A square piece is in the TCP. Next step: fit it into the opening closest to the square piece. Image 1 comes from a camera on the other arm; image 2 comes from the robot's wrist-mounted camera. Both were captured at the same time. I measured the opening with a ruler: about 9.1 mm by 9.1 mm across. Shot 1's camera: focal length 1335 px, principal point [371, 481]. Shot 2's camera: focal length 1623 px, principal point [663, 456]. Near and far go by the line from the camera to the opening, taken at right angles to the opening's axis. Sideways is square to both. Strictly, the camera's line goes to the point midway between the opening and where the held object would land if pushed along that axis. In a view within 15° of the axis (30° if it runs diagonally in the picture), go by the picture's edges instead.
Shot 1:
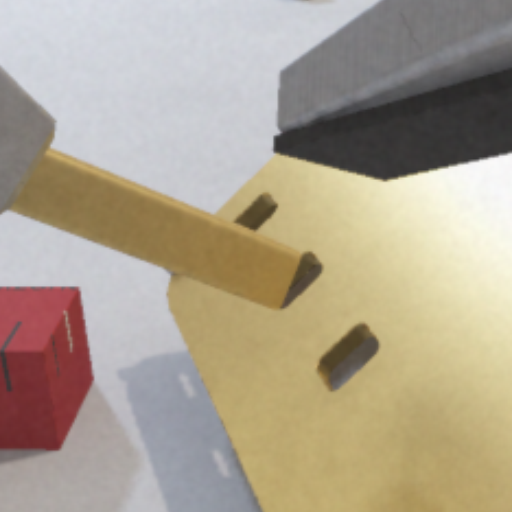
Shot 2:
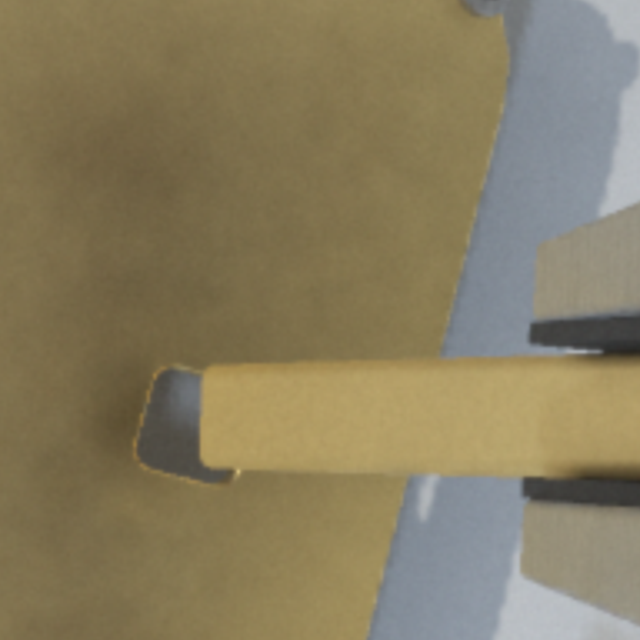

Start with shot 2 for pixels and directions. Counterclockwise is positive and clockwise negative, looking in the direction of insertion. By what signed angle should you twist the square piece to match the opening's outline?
-12°
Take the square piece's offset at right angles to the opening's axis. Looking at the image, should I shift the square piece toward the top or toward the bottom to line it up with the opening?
Shift it toward the bottom of the image.
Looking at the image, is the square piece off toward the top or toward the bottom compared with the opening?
It's off toward the top of the image.
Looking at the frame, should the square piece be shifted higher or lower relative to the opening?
Lower
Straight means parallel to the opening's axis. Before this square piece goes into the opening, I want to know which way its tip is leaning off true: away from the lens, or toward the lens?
Toward the lens
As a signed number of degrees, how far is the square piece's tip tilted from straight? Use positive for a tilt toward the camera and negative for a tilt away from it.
+21°
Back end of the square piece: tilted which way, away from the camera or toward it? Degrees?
Away from the camera, 21°
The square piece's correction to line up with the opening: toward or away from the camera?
Away
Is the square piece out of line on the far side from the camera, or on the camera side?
On the camera side, 1.1 mm.
